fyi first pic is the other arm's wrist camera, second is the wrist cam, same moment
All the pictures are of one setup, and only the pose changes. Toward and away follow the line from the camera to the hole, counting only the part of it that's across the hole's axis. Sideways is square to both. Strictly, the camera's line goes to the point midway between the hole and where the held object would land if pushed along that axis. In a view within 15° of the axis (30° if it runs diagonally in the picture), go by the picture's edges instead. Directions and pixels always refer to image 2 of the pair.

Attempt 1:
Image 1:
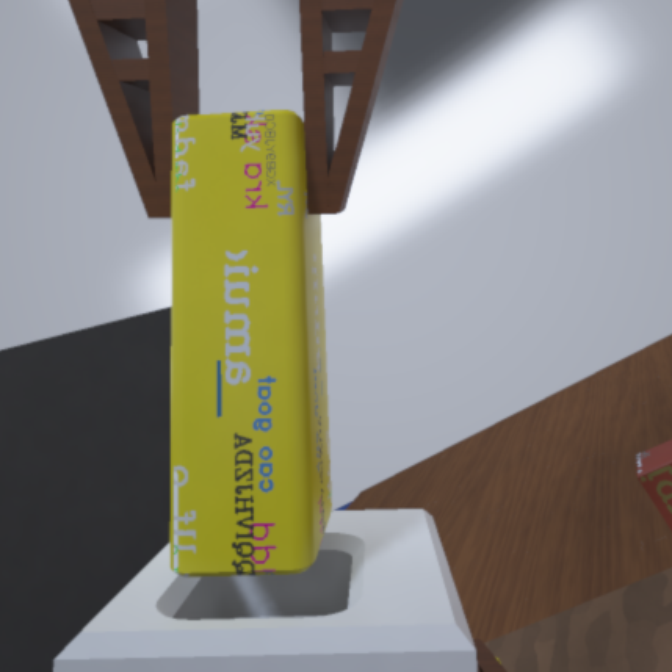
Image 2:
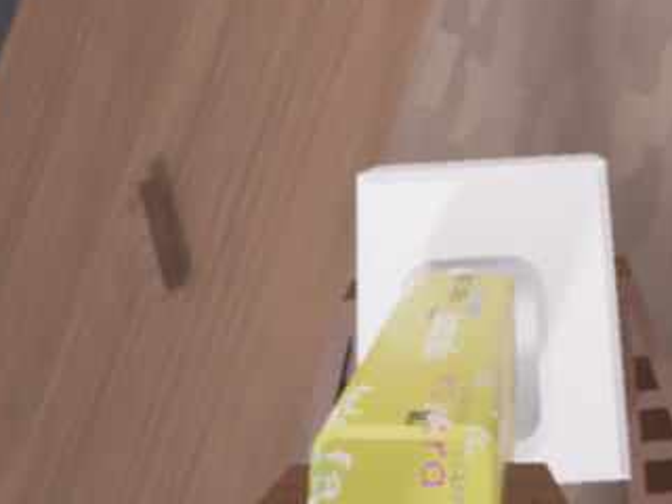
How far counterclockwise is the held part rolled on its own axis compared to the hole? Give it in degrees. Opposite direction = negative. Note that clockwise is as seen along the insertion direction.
-2.7
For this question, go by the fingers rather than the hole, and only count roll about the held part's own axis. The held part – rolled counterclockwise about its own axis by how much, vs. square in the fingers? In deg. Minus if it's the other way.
0.0
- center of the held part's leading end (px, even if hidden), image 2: [460, 351]
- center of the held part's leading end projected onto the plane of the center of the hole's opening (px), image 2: [461, 346]
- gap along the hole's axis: 3 mm

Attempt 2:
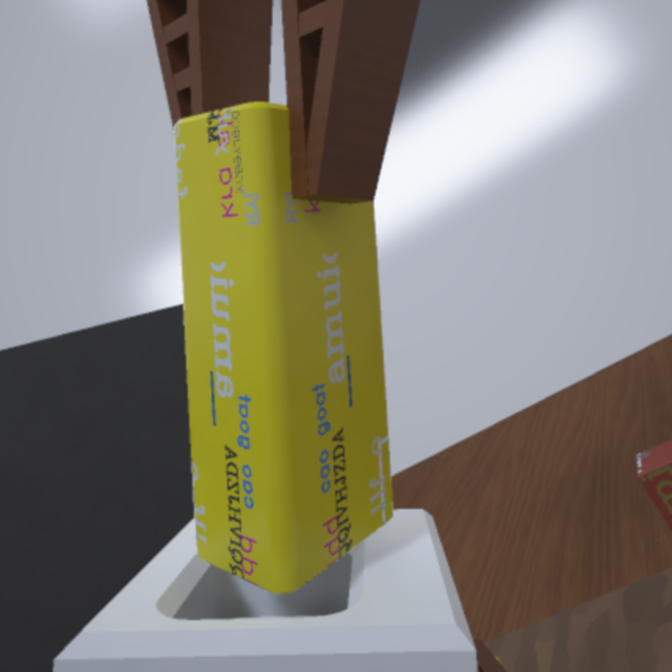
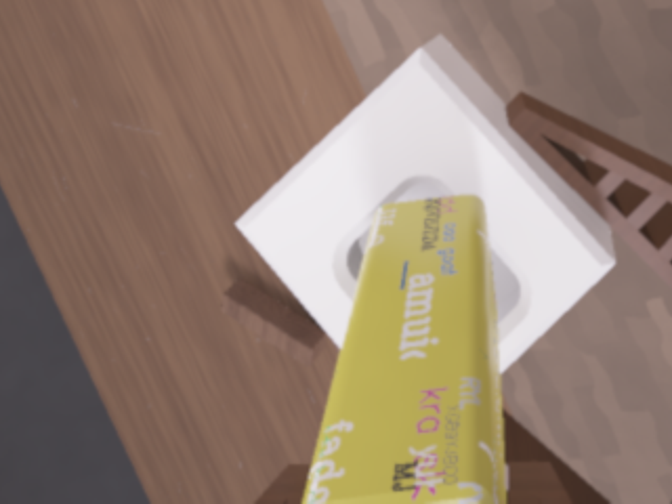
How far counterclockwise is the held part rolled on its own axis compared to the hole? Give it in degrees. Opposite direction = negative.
-37.6
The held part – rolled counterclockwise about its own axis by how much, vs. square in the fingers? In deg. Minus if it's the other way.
5.4
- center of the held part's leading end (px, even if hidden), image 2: [436, 265]
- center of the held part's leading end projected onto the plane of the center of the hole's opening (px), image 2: [439, 257]
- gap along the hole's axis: 4 mm

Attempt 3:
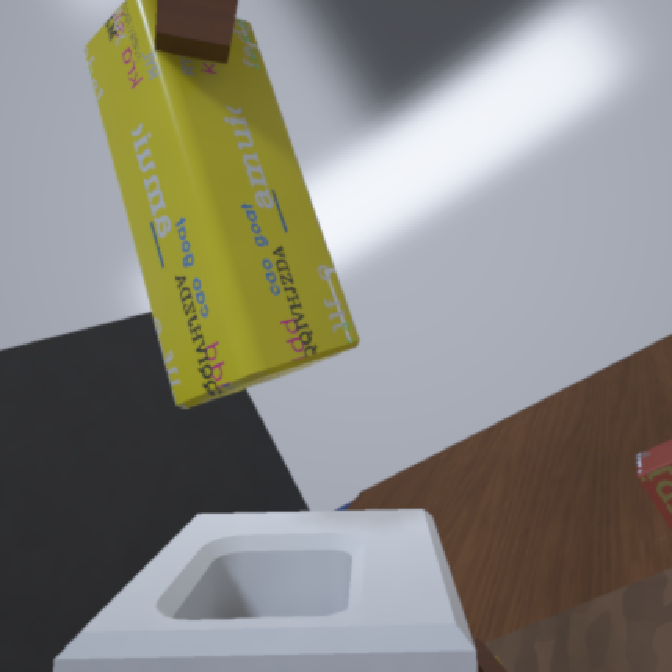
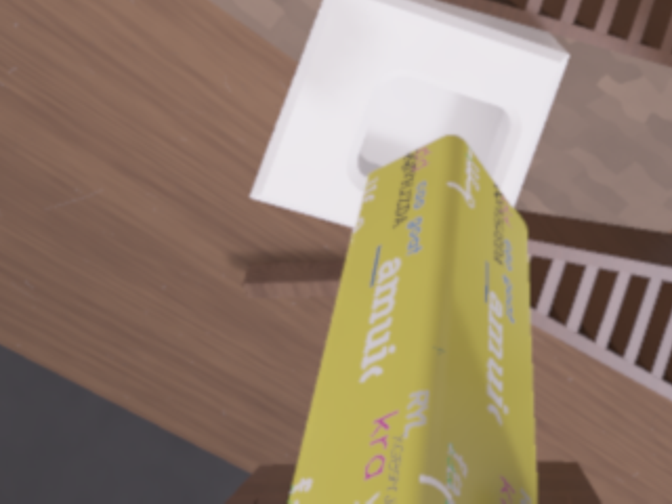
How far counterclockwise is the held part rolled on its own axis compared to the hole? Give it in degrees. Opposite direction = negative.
-37.8
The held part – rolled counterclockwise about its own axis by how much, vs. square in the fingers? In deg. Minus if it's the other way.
29.8
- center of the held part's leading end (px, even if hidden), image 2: [447, 203]
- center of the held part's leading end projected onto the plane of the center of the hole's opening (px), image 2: [436, 146]
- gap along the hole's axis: 27 mm

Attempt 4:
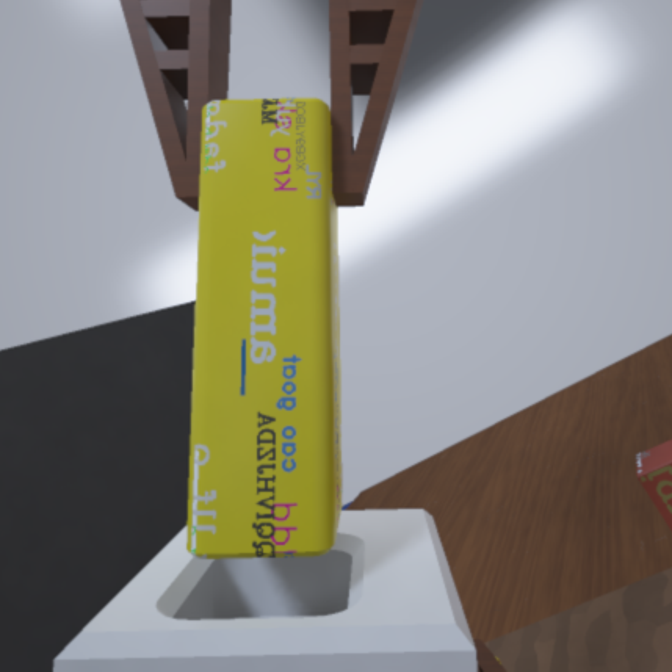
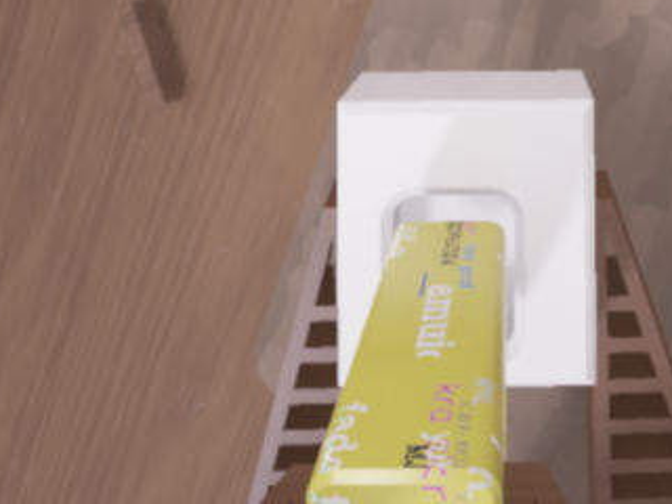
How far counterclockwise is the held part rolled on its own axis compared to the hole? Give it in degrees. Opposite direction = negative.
0.0
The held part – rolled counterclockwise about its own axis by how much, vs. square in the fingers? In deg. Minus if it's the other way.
0.0
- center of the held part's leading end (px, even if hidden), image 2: [450, 291]
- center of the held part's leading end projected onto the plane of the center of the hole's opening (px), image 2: [452, 277]
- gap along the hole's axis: 5 mm

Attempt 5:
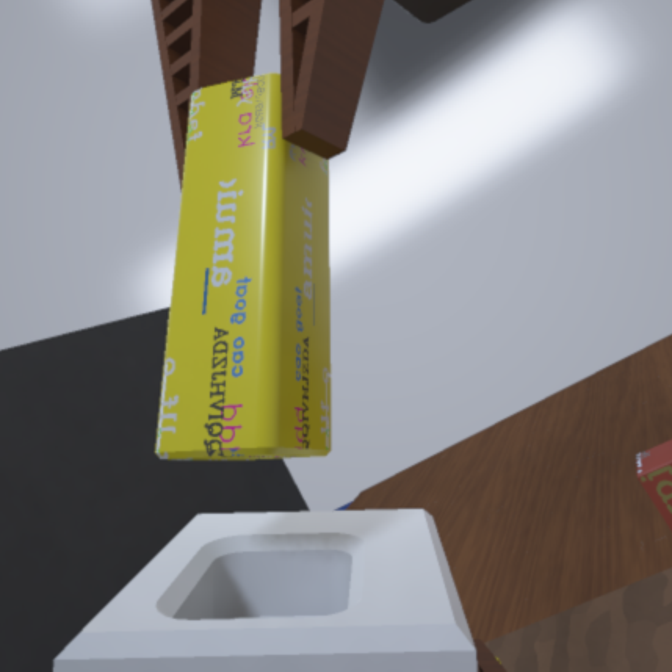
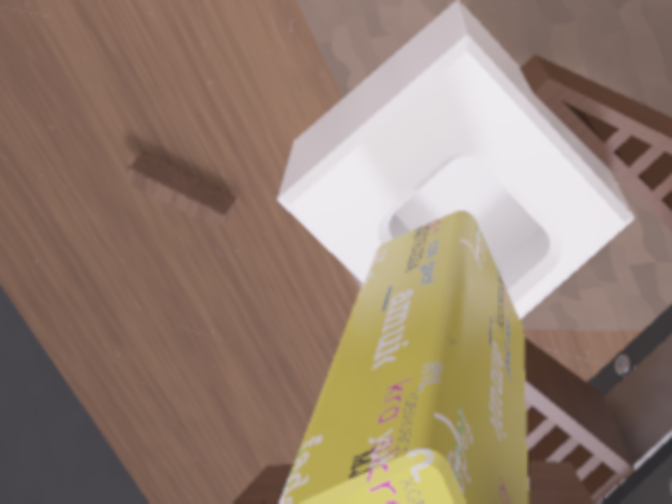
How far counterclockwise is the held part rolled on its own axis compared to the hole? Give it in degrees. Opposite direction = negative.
-16.6
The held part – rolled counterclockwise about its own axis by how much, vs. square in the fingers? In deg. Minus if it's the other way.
23.8
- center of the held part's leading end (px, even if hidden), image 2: [448, 291]
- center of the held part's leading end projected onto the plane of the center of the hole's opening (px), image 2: [443, 244]
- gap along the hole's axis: 15 mm

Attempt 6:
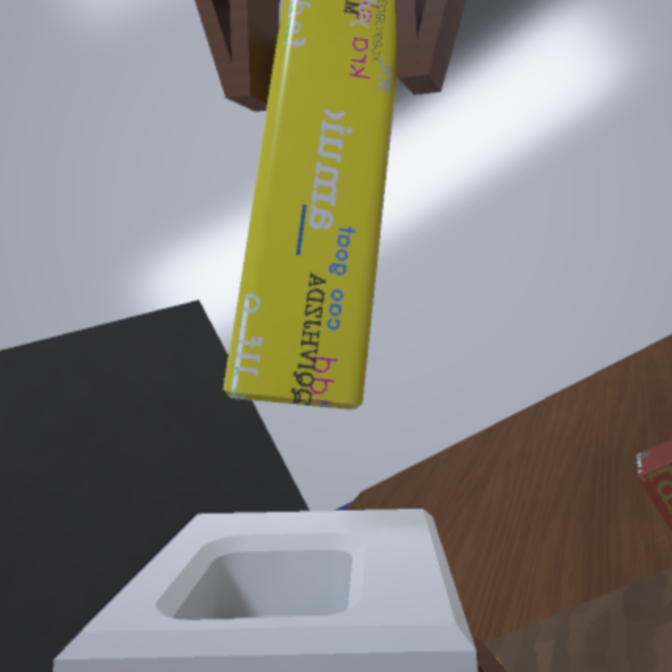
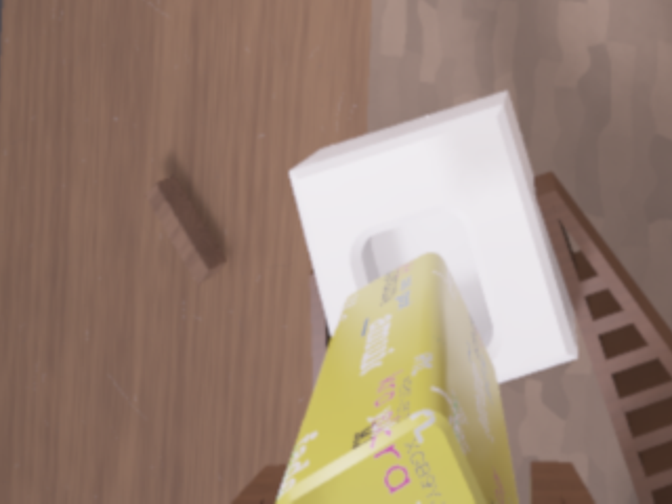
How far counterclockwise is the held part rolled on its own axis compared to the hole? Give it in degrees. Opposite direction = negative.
9.6
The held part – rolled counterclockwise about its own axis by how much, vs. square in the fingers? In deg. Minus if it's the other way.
26.5
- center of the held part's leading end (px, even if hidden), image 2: [419, 340]
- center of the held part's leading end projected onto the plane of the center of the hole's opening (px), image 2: [436, 290]
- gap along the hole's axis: 24 mm
